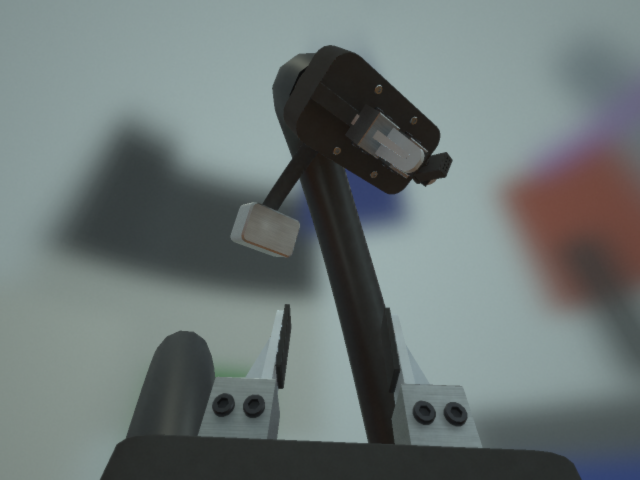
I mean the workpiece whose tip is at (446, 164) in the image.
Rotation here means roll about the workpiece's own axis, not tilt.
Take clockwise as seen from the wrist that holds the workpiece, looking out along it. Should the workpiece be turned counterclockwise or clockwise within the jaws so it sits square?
Clockwise

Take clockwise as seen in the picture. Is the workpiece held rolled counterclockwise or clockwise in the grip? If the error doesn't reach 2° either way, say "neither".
Clockwise

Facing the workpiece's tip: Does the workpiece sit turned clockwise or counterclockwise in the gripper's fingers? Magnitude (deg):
14° clockwise

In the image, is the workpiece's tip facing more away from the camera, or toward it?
Toward
